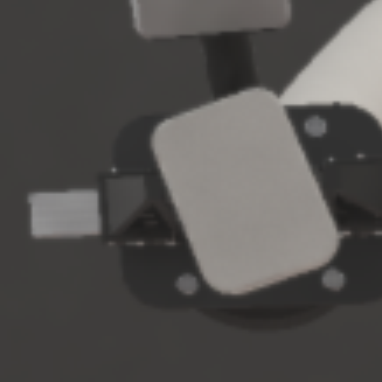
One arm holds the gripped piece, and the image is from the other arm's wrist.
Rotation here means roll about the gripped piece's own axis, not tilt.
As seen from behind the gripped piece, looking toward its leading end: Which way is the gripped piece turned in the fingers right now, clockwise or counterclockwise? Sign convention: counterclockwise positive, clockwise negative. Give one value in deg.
-17
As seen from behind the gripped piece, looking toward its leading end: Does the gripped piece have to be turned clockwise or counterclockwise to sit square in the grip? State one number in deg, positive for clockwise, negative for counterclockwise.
-17
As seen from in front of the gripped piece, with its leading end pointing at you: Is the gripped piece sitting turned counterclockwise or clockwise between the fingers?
counterclockwise
